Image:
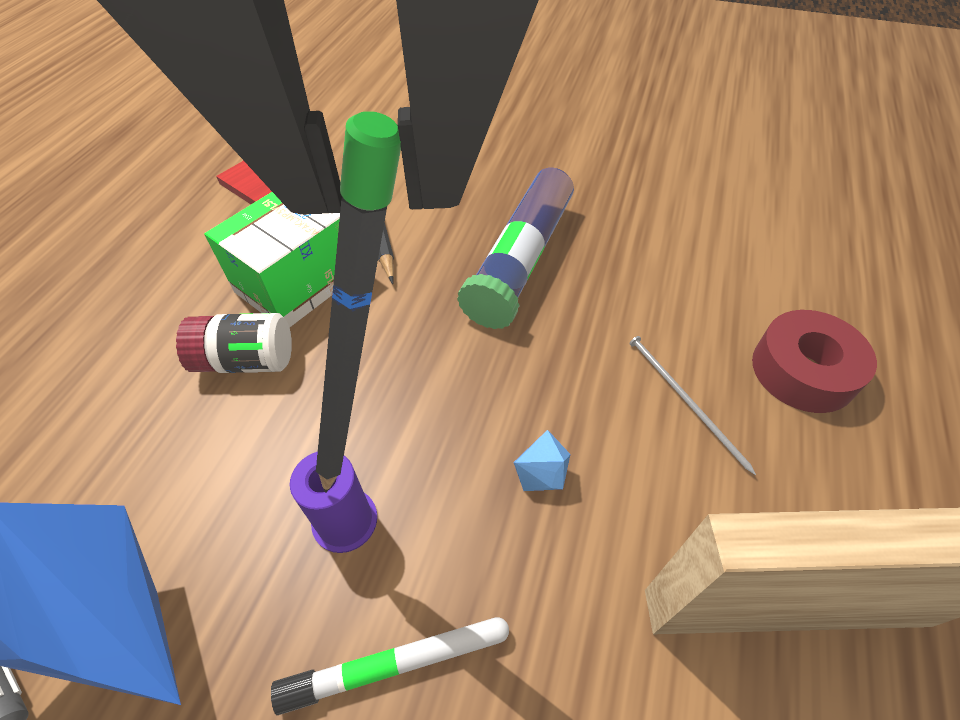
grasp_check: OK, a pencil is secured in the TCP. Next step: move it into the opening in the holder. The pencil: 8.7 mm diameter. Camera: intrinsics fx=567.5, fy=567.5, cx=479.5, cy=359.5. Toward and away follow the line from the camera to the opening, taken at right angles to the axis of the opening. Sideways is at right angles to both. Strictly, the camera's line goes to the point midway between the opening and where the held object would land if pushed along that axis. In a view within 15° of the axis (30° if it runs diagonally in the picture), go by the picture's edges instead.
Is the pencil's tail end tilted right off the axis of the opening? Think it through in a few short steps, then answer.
Lower end at (325, 491)
50 mm back along its center line: (336, 416)
If it were straight, that would be at (283, 415)
The difference has a component of 45.3 px right
At about 3.9 px/mm, that's 45.3 / 3.9 = 11.6 mm
Its tail end leans asin(11.6 / 50) = 13° that way, so its lower end points left
Answer: yes

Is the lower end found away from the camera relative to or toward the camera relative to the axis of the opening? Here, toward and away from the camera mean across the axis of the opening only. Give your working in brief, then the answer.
Lower end at (325, 491), opening at (321, 478)
Gap along the axis ≈ 1.9 mm
Pushed straight in, it lands at (327, 493)
Its miss has a component of 16.3 px toward the camera
Scale that way ≈ 2.57 px/mm
Offset = 16.3 / 2.57 = 6.3 mm
Answer: toward

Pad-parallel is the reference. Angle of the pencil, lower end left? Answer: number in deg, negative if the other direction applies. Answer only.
16

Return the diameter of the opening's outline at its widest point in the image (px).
30

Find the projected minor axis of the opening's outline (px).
24

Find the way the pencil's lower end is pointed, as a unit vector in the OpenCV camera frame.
[-0.26, 0.58, 0.77]

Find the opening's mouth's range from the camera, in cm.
20.8 cm

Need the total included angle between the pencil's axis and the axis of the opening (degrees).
16
